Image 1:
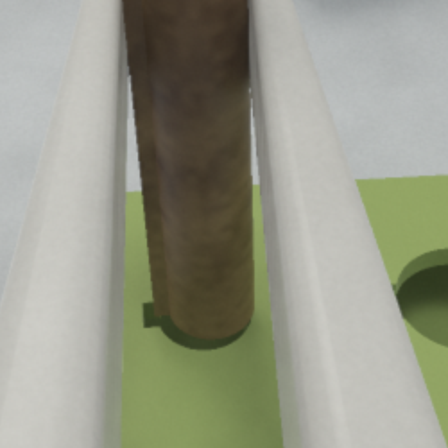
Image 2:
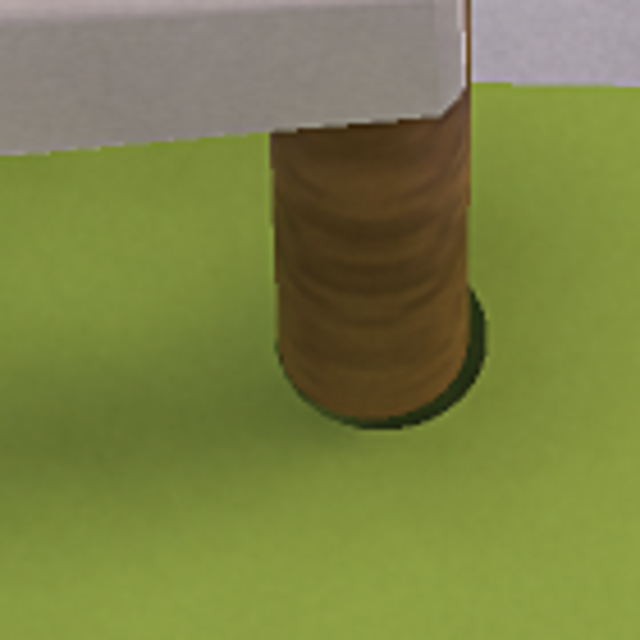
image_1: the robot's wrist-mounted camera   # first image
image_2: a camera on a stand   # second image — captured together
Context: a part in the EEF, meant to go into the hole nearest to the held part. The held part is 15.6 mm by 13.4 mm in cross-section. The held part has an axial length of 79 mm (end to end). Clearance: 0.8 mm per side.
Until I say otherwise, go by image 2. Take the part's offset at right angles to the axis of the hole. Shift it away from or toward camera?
Away
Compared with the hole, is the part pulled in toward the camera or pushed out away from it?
Pulled in
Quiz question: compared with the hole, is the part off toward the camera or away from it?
Toward it
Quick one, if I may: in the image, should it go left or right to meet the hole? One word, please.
right
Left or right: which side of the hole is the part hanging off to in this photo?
left
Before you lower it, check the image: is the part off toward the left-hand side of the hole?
Yes
